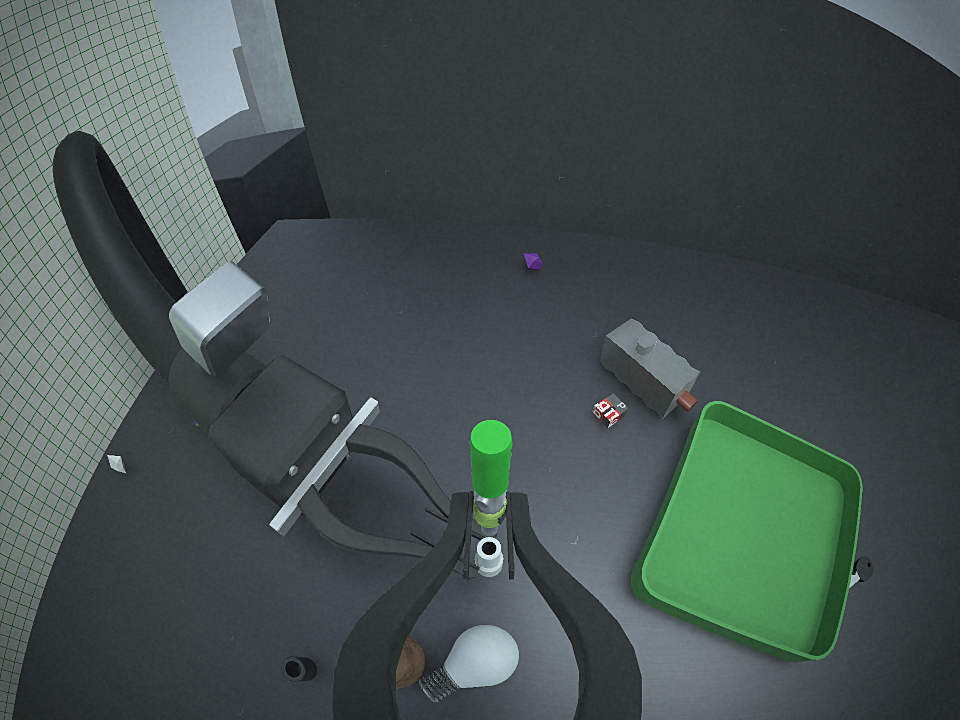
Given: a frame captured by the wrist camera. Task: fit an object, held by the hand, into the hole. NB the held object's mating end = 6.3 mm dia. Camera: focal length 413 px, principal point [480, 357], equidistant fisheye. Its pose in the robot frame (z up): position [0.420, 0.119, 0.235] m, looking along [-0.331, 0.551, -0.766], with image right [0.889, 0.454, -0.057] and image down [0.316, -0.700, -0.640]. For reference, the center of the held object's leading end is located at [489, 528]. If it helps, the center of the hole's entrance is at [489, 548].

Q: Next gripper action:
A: It's lined up and straight, so slide it straight in.
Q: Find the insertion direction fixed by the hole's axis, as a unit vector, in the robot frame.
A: [-0.01, -0.07, -1.00]
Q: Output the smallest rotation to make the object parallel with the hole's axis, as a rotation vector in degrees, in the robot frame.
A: [0, 0, 0]
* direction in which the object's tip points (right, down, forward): [0.01, 0.68, 0.73]
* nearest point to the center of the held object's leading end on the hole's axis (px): [489, 528]
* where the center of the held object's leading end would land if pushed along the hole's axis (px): [489, 548]
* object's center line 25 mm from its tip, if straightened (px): [489, 503]
